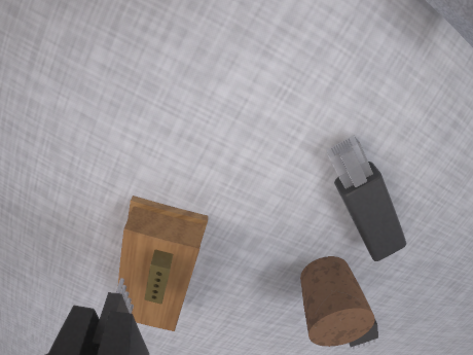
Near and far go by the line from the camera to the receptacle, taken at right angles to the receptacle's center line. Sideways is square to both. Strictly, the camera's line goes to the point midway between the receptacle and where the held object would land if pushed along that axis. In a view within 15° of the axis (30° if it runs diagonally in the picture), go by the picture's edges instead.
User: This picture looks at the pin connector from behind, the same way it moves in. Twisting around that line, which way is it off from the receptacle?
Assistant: Counterclockwise.

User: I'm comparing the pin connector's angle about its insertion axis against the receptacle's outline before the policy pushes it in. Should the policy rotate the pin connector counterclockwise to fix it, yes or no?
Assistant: No.

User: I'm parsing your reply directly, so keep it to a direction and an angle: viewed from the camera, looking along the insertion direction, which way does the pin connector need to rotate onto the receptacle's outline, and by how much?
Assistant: clockwise 16.8°

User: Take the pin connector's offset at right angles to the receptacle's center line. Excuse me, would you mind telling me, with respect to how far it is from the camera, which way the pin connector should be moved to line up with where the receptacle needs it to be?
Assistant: Farther from the camera

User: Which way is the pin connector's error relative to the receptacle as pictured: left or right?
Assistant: Left

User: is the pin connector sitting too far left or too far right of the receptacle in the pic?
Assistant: too far left
